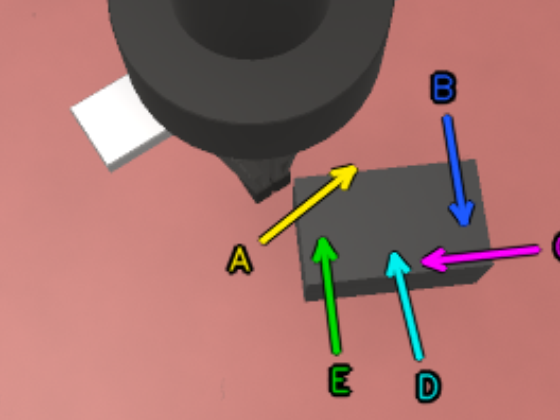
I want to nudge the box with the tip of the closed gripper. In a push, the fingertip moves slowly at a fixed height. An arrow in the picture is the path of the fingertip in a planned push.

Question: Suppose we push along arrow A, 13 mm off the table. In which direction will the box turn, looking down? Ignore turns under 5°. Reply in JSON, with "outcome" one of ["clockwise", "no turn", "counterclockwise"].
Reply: {"outcome": "clockwise"}
